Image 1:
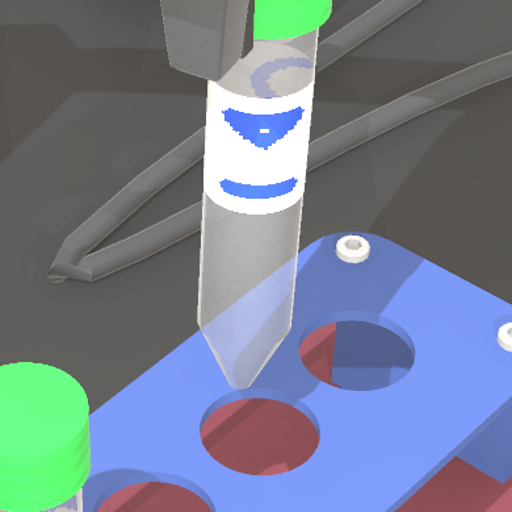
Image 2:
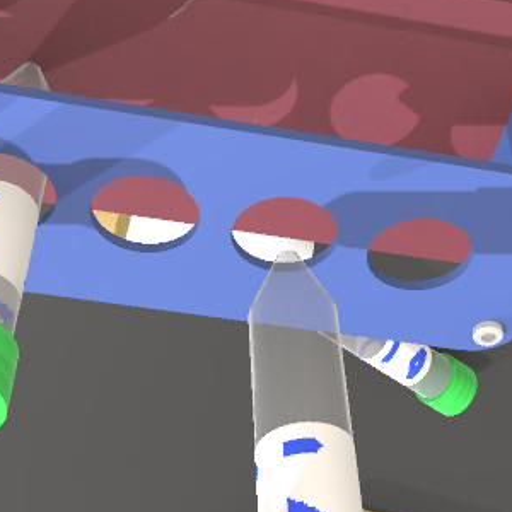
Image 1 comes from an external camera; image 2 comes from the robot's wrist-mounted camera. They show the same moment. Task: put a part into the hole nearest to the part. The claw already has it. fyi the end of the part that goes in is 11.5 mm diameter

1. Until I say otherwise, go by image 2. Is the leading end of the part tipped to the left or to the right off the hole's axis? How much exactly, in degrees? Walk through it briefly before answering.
Leading end at (287, 256)
30 mm back along its center line: (304, 445)
If it were straight, that would be at (289, 446)
The difference has a component of 15.1 px to the right
At about 8.58 px/mm, that's 15.1 / 8.58 = 1.8 mm
Its tail end leans asin(1.8 / 30) = 3° that way, so its leading end points to the left
Answer: Left, 3°
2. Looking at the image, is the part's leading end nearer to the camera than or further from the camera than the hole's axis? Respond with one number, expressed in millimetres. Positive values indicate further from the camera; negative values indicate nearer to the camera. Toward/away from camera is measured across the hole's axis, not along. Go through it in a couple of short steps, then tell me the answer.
Image 2: leading end at (287, 256), hole at (284, 235)
Image 1: leading end at (240, 381), hole at (259, 430)
Let g be the gap along the axis, d the offset away from image 2's camera, and s the offset to the right in image 2
s ≈ 0.3 mm
In image 2 it looks 2.9 mm out along the axis: 0.72 g + 0.69 d = 2.9
In image 1 it looks 6.0 mm out along the axis: 0.68 g - 0.31 d + 0.66 s = 6.0
Solving: g = 7.1 mm, d = -3.2 mm
Answer: -3.2
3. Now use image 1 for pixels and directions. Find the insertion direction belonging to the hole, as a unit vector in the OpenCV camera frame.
[0.07, 0.72, 0.69]
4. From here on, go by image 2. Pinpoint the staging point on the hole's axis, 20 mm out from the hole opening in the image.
(285, 347)
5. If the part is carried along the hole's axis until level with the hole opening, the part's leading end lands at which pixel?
(287, 219)
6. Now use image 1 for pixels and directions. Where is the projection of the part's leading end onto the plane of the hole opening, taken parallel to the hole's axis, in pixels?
(238, 420)
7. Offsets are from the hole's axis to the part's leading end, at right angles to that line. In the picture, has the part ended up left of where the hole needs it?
Yes
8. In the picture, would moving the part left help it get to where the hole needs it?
No
